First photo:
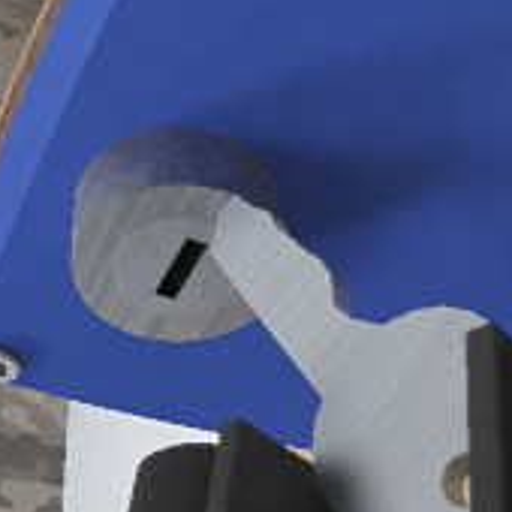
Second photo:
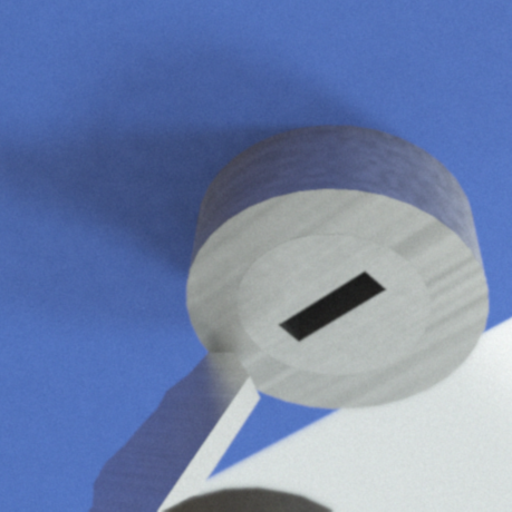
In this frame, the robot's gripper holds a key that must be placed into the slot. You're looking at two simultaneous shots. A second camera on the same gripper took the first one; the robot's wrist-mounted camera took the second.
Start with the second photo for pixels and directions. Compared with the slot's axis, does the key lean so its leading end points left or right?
right

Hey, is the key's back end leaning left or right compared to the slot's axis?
left

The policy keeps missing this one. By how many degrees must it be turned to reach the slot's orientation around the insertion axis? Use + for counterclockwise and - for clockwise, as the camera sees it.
21°

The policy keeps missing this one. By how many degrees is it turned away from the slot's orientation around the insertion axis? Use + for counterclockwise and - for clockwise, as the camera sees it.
-21°

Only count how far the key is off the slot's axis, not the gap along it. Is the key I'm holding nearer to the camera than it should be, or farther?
It's farther than it should be.
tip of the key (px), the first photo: (233, 208)
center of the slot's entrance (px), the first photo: (180, 269)
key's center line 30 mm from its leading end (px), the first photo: (407, 408)
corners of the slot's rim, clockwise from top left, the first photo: (186, 237), (208, 244), (175, 299), (153, 293)
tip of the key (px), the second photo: (225, 363)
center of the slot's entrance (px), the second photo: (330, 307)
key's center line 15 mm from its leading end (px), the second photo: (138, 484)
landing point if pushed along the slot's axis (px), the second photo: (226, 357)
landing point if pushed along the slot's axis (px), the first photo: (233, 203)
